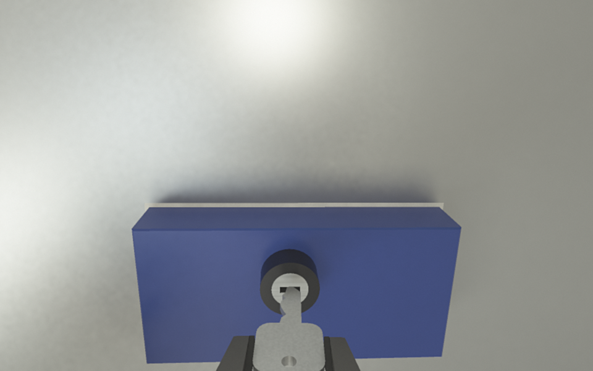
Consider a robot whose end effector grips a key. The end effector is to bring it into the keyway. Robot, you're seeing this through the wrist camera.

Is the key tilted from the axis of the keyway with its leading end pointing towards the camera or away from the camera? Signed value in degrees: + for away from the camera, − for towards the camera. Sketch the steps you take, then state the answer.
Leading end at (290, 289)
30 mm back along its center line: (289, 354)
If it were straight, that would be at (294, 349)
The difference has a component of 4.1 px away from the camera
At about 3.04 px/mm, that's 4.1 / 3.04 = 1.3 mm
Its rear end leans asin(1.3 / 30) = 2° that way, so its leading end points towards the camera
Answer: -2
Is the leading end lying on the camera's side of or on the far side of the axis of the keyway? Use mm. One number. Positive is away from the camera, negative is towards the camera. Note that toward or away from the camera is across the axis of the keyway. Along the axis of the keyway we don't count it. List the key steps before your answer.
Leading end at (290, 289), keyway at (290, 289)
Gap along the axis ≈ 4.5 mm
Pushed straight in, it lands at (289, 282)
Its miss has a component of 7.0 px towards the camera
Scale that way ≈ 2.48 px/mm
Offset = 7.0 / 2.48 = 2.8 mm
Answer: -2.8
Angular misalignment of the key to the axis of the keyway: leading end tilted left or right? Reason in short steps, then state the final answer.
Leading end at (290, 289)
30 mm back along its center line: (289, 354)
If it were straight, that would be at (294, 349)
The difference has a component of 5.8 px left
At about 3.67 px/mm, that's 5.8 / 3.67 = 1.6 mm
Its rear end leans asin(1.6 / 30) = 3° that way, so its leading end points right
Answer: Right
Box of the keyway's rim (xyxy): [279, 286, 300, 292]
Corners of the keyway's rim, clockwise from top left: (279, 286), (300, 286), (300, 292), (279, 292)
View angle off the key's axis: 35°
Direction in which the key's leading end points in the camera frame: [0.00, -0.35, 0.94]
